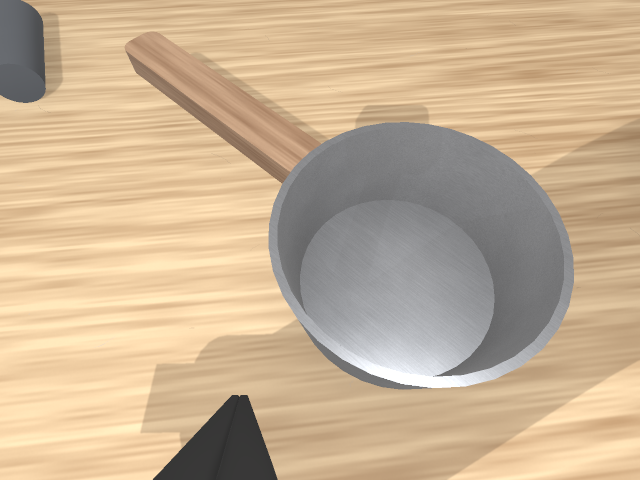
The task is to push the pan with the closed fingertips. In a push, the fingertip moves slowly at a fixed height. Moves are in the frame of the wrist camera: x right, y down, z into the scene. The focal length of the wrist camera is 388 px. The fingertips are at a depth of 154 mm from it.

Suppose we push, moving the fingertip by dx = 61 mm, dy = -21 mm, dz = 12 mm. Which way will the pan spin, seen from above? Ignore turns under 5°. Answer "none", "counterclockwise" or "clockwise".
counterclockwise

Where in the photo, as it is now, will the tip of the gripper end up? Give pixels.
(388, 349)
